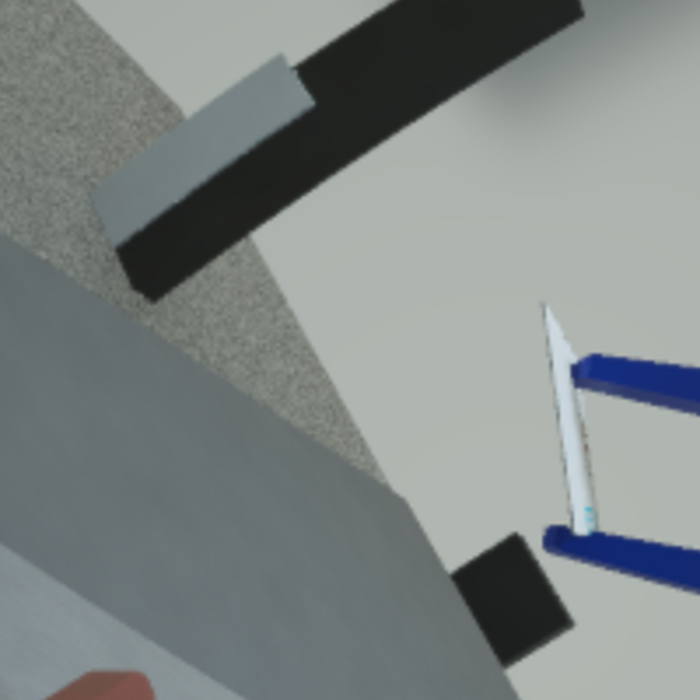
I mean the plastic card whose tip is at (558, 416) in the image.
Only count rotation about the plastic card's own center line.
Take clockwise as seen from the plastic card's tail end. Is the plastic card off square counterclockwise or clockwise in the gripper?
Clockwise

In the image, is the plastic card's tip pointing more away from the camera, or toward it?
Toward

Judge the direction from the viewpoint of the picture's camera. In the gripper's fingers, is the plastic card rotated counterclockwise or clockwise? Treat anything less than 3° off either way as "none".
Counterclockwise
